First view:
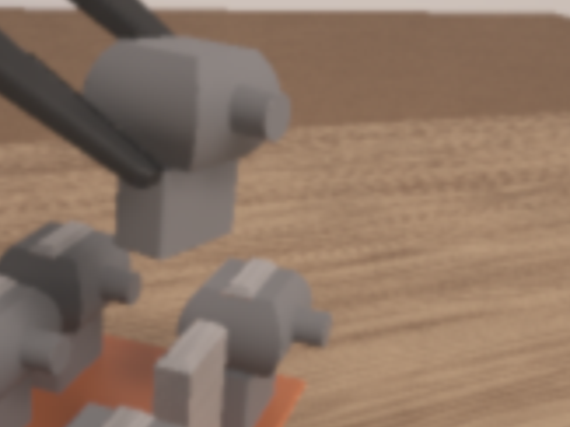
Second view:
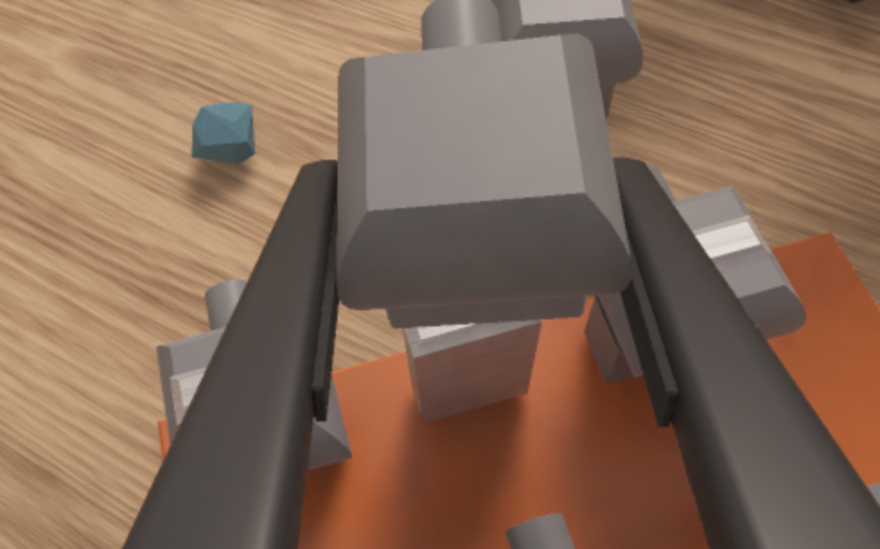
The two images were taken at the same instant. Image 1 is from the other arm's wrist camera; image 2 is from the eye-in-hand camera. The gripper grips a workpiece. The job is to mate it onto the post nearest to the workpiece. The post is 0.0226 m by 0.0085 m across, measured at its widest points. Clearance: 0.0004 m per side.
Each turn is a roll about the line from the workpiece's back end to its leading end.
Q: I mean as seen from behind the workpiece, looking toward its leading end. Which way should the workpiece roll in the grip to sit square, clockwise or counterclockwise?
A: Clockwise

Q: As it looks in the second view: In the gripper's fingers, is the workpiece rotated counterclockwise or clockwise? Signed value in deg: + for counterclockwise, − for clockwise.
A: 2

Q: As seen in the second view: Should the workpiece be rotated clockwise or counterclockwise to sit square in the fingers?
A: Clockwise
